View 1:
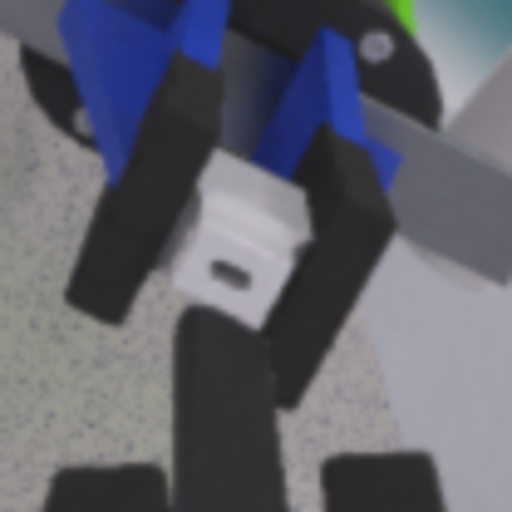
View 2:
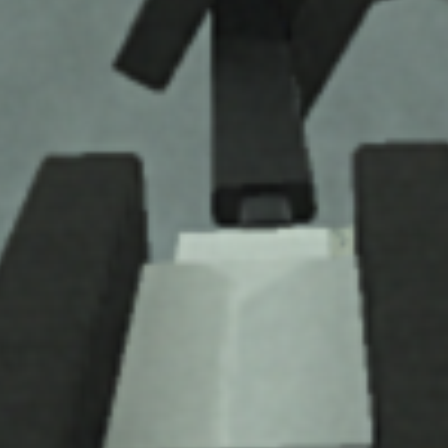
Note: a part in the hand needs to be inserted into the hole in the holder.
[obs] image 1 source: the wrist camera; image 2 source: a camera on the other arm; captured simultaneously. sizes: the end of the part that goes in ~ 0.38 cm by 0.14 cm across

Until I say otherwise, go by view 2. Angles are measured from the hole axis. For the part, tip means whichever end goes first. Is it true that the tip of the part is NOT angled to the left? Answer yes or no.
yes
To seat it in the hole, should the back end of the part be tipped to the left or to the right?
right
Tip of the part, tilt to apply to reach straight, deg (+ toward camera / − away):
-3°
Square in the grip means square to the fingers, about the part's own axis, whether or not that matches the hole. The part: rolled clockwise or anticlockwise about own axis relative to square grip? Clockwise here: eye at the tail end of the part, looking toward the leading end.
clockwise
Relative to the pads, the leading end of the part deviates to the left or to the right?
right
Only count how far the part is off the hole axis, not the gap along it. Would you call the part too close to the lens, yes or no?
No
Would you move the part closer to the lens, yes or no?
Yes
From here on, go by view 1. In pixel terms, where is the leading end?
[219, 317]
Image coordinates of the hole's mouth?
[229, 276]
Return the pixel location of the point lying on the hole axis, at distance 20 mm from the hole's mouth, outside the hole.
[229, 347]
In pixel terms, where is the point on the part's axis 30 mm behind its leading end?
[229, 480]
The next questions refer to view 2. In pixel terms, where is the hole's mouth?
[257, 278]
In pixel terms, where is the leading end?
[266, 228]
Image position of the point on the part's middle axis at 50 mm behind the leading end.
[248, 39]
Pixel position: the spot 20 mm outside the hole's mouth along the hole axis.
[263, 157]
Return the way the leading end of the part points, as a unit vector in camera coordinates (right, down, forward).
[0.06, 0.19, -0.98]
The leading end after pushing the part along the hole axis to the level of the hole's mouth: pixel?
[263, 294]
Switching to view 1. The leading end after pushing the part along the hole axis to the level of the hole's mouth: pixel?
[220, 284]
